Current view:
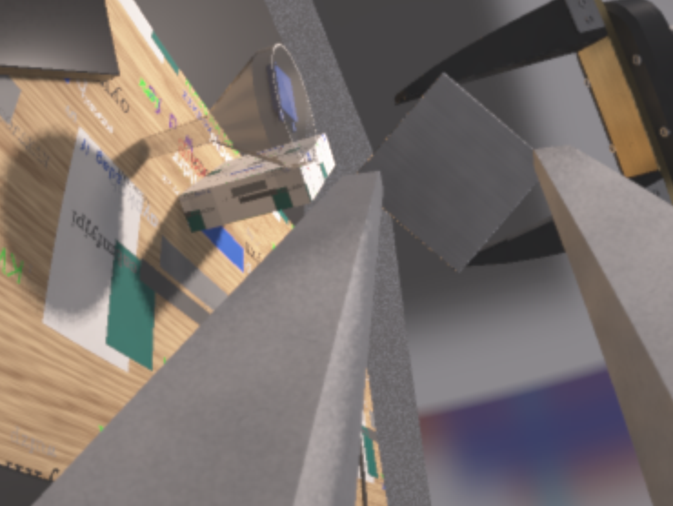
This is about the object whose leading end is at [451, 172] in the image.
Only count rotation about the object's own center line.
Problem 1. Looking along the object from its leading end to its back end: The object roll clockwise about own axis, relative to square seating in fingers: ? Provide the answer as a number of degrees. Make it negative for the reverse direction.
-29
